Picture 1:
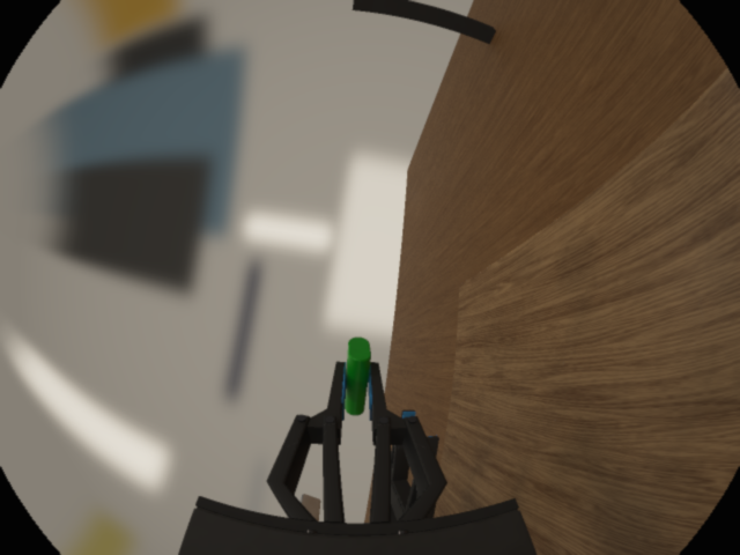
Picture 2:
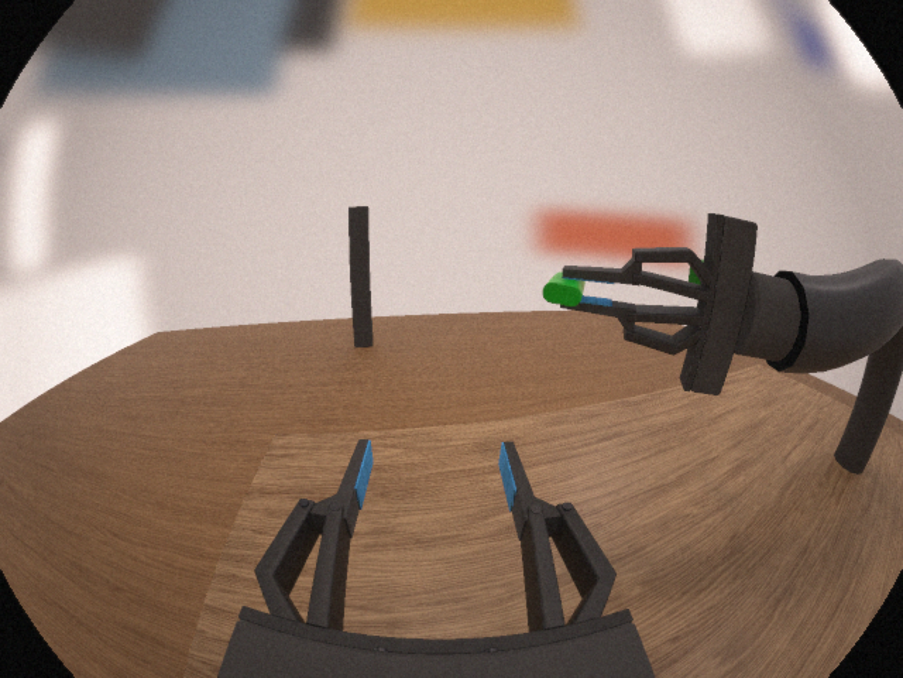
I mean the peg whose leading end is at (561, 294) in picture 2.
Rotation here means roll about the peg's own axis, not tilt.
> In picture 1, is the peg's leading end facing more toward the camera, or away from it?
away
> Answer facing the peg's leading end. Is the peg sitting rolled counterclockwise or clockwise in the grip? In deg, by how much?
3 degrees clockwise
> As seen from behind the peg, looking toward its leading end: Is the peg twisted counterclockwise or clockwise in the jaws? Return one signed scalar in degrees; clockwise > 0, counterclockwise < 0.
-3
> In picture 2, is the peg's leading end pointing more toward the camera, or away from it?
toward
